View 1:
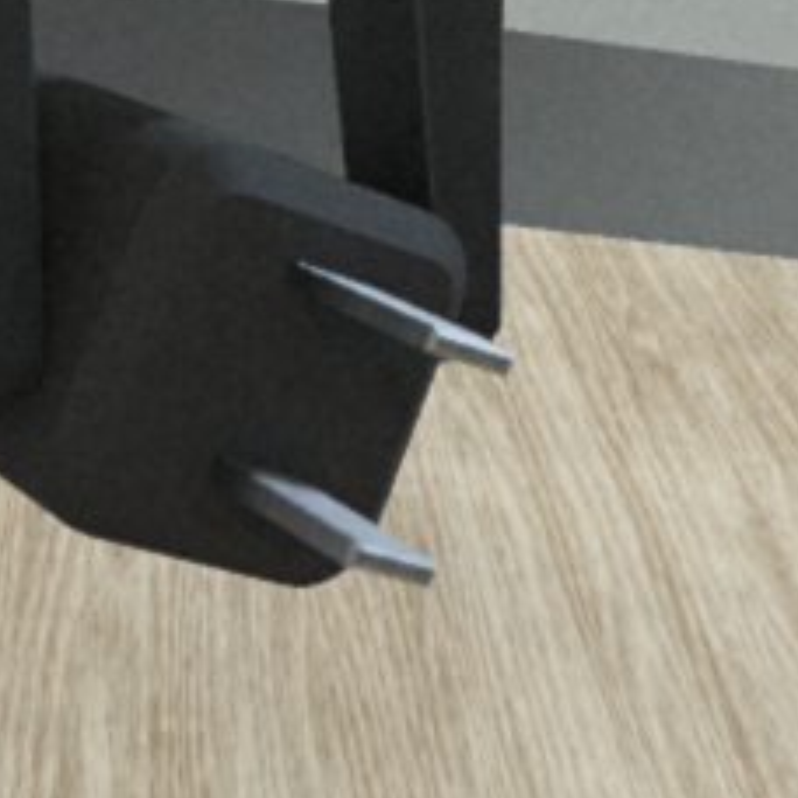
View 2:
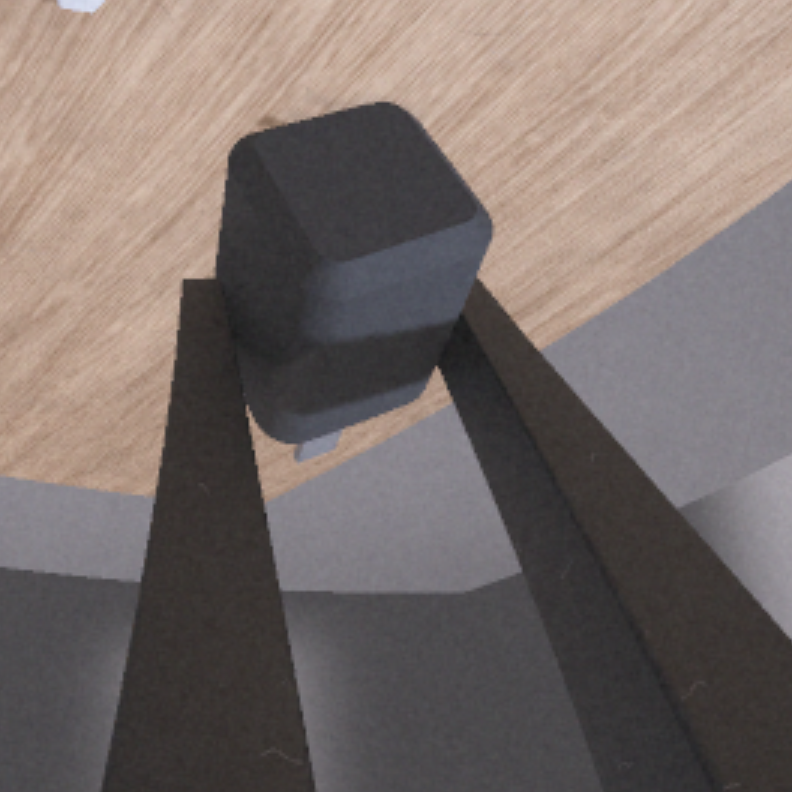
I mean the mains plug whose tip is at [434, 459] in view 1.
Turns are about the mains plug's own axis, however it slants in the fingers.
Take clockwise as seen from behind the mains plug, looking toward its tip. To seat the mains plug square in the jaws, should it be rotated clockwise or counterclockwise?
clockwise
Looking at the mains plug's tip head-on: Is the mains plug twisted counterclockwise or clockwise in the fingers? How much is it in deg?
clockwise, 19°
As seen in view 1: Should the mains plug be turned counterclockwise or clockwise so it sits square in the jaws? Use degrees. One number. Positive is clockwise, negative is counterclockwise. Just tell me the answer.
-19
